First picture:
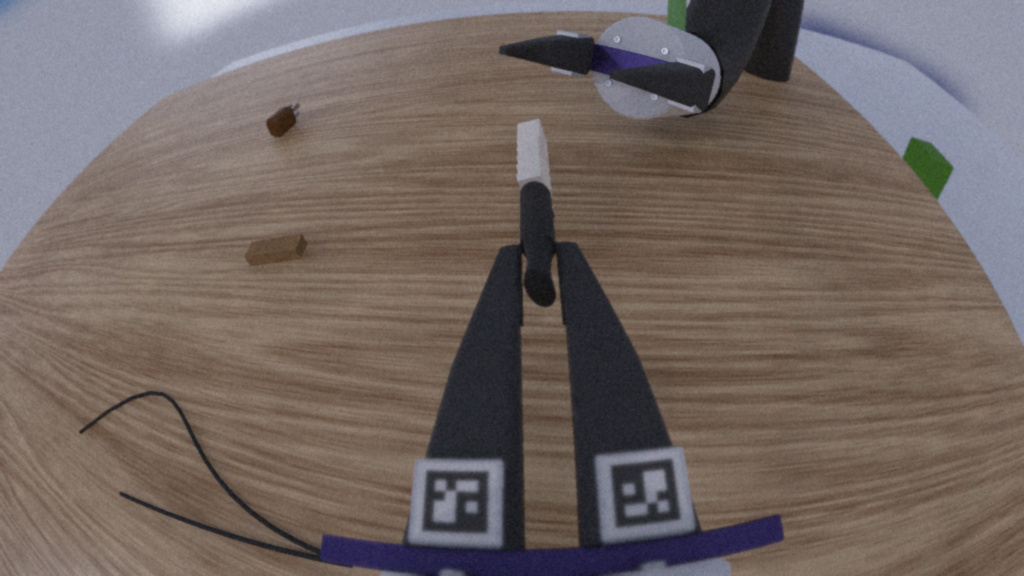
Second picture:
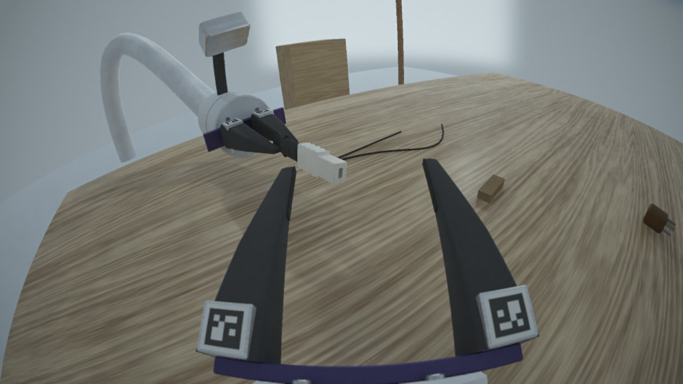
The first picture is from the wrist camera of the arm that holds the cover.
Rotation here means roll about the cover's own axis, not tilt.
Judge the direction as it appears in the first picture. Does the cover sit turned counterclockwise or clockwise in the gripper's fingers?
Counterclockwise
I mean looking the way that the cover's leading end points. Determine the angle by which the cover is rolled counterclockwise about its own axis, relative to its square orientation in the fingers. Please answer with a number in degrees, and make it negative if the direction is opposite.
12
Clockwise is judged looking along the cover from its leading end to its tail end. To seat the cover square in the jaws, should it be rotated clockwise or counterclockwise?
Counterclockwise
